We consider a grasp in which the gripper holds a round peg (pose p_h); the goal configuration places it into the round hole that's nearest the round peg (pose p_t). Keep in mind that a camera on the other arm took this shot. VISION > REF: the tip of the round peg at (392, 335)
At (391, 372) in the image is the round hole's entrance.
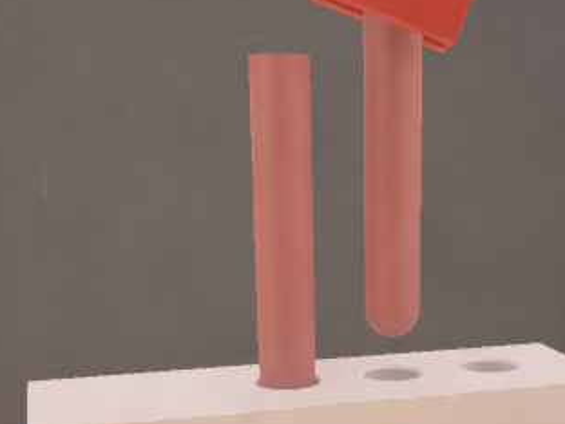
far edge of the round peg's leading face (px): (392, 333)
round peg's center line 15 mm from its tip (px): (392, 164)
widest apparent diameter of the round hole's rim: 57 px
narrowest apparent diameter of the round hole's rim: 14 px
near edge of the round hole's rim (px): (391, 380)
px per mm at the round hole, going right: 11.0
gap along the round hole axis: 3 mm
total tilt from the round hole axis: 0.1°
